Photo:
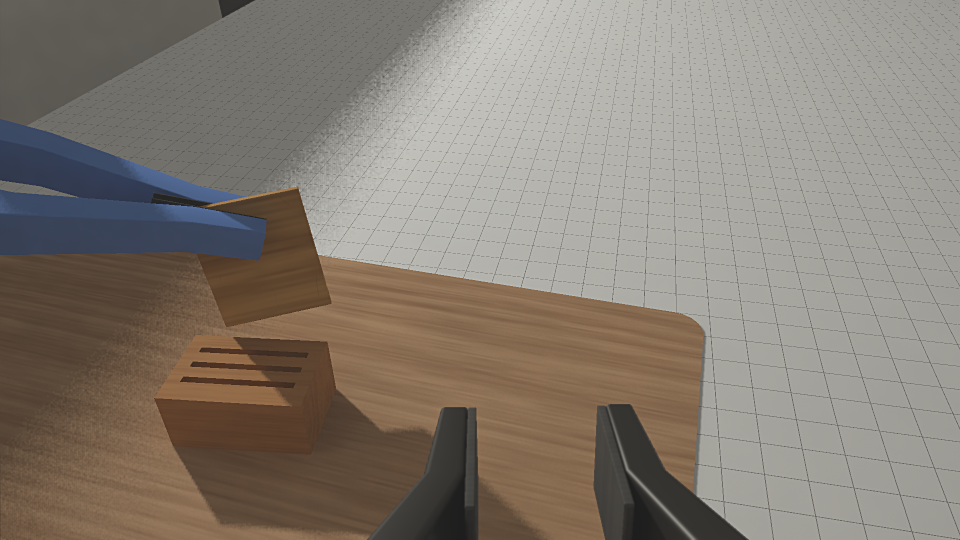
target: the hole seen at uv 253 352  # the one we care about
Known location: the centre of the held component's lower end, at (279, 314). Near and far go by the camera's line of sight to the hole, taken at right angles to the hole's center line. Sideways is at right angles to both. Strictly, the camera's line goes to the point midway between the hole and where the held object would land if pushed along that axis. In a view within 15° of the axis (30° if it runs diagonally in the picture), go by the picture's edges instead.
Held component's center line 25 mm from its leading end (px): (263, 266)
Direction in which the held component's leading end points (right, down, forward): [0.12, 0.83, 0.54]
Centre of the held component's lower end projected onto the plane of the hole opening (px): (281, 321)
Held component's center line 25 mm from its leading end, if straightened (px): (268, 267)
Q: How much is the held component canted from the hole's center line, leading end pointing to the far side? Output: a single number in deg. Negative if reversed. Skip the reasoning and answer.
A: -4
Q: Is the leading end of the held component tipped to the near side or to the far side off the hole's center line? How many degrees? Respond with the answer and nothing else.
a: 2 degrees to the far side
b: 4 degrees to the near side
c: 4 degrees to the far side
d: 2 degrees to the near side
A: b
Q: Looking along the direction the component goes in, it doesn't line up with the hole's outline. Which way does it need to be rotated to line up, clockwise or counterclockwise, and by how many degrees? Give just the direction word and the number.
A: clockwise 18
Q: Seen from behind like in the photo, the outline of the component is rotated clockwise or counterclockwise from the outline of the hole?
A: counterclockwise
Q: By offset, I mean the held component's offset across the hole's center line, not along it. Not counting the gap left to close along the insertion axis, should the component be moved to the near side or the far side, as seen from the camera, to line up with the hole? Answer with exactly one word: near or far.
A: near
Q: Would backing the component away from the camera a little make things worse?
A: Yes
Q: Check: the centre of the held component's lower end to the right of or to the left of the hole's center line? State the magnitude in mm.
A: Right, 14 mm
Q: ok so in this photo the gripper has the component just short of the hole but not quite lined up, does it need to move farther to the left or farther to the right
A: farther to the left
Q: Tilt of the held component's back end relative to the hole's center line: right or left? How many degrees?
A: Left, 5 degrees
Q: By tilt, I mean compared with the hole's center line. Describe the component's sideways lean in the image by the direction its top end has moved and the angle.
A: Left, 5°
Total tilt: 6 degrees
